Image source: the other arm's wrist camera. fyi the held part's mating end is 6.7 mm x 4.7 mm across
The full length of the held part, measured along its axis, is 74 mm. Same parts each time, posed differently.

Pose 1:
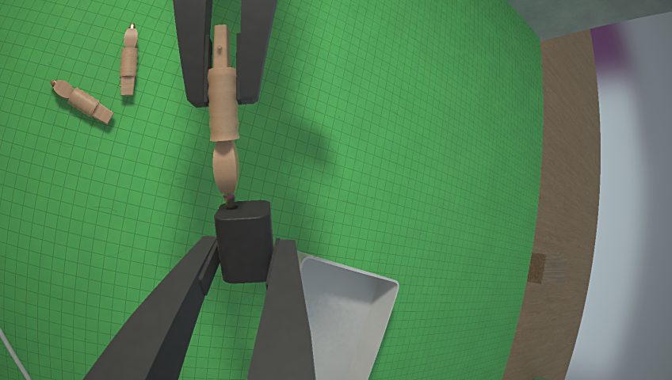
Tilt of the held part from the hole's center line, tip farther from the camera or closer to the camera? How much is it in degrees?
0°
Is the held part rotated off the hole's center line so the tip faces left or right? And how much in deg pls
0°
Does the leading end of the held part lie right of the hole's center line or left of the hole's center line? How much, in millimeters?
0.9 mm left
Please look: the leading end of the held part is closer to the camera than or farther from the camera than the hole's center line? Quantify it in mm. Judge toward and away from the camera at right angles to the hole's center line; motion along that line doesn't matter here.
2.3 mm closer
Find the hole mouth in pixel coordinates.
(232, 207)
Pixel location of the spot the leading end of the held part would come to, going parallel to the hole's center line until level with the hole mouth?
(230, 209)

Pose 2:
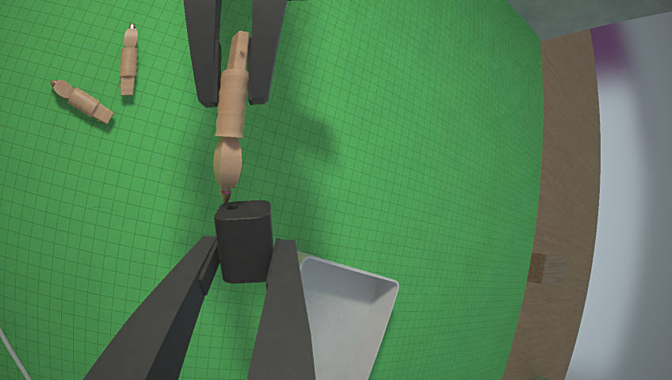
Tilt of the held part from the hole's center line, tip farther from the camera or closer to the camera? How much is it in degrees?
5° closer
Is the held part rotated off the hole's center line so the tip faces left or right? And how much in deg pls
8° left
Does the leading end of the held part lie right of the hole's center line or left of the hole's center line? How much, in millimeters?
3.0 mm left
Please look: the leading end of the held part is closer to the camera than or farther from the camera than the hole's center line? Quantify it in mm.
3.3 mm farther
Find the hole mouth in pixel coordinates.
(232, 207)
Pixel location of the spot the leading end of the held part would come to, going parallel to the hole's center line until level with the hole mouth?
(225, 206)

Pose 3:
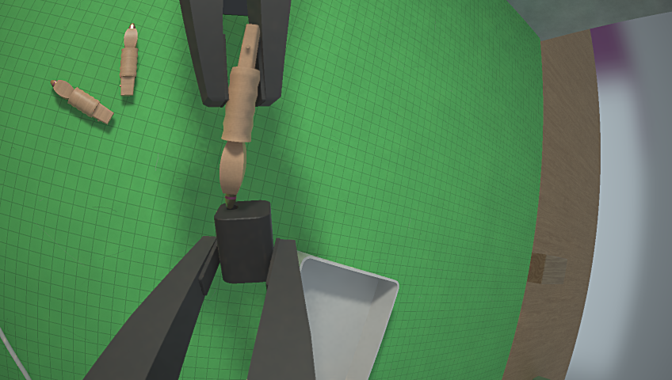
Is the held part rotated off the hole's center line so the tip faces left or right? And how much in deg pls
10° left
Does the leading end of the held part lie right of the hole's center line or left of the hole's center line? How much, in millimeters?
1.1 mm left
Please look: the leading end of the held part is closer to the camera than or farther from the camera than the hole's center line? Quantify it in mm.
4.0 mm closer
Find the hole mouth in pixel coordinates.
(232, 207)
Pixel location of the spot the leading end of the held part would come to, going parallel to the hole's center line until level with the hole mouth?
(230, 210)

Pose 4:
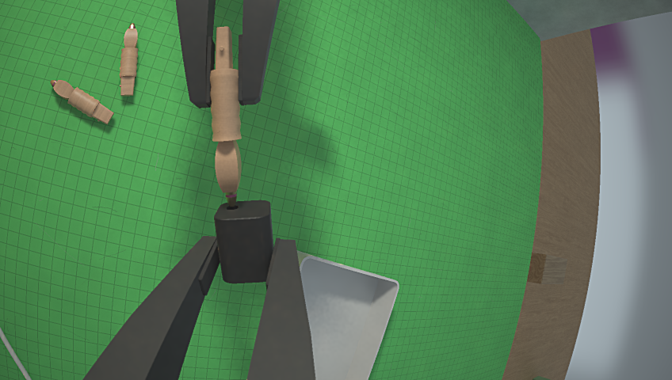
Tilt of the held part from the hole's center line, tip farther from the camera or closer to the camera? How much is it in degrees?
0°
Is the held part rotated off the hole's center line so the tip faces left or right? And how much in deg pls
0°
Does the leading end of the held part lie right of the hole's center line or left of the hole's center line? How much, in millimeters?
0.0 mm
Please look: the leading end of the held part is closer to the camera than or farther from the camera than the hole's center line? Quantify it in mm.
0.0 mm
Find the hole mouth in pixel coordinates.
(232, 207)
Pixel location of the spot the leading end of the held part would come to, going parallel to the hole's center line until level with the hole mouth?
(232, 207)

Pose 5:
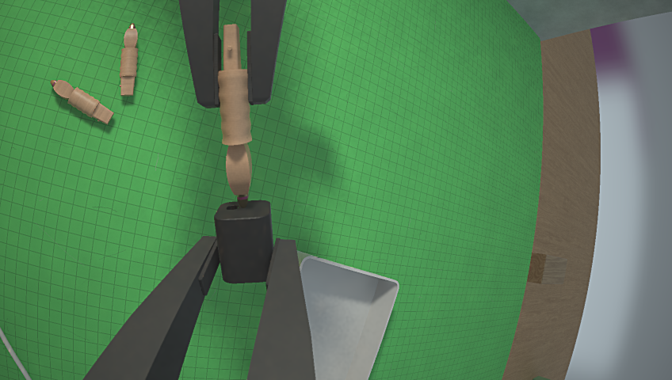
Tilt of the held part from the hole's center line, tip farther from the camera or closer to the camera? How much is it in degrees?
5° farther
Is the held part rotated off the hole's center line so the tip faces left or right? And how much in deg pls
2° right
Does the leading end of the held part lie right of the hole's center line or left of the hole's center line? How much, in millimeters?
4.9 mm right
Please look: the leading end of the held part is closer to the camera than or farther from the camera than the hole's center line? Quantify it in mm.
1.6 mm closer
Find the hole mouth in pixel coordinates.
(232, 207)
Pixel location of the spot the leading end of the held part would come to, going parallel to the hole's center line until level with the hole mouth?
(243, 207)

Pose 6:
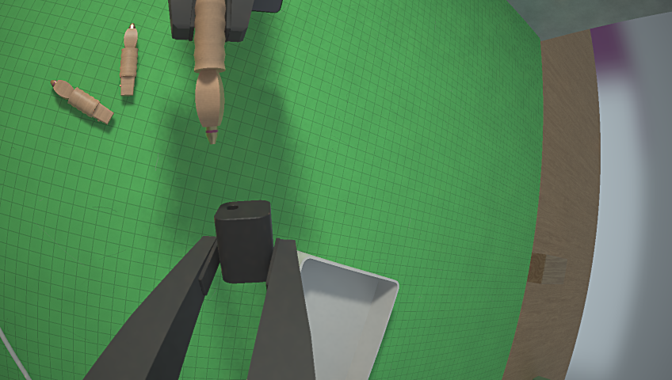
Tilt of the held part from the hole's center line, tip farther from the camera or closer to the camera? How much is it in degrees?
0°
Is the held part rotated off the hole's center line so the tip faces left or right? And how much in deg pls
0°
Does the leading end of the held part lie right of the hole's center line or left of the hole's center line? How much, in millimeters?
5.9 mm left
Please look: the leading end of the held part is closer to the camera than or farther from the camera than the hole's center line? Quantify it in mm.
8.5 mm closer
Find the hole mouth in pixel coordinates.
(232, 207)
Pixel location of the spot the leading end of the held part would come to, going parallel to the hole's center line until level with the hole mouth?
(219, 214)

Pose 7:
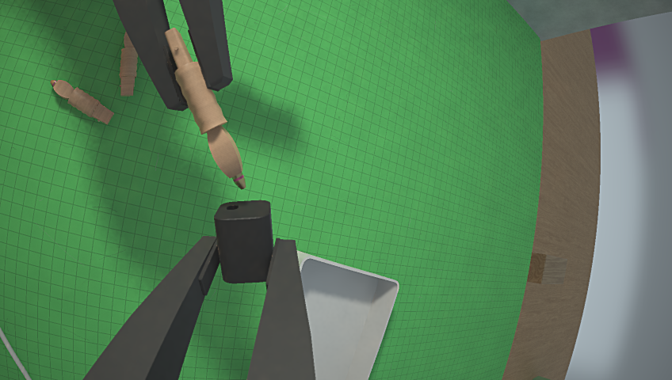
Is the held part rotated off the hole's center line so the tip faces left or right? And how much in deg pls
22° right
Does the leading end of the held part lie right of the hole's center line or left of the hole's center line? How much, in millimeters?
5.6 mm right
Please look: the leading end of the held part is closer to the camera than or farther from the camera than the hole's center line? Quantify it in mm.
0.2 mm farther
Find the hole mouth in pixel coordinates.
(232, 207)
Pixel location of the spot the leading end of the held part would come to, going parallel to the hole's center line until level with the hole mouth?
(245, 206)

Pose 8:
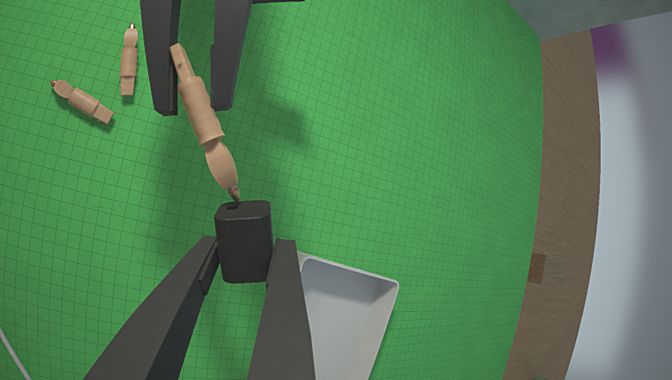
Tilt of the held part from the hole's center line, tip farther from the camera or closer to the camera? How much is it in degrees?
9° closer
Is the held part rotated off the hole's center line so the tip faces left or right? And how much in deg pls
19° right
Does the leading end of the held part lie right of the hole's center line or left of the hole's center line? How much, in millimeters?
2.7 mm right
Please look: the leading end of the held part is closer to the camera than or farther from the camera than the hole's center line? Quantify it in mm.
3.3 mm farther
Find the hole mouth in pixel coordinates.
(232, 207)
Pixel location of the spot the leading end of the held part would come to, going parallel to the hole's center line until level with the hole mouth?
(238, 204)
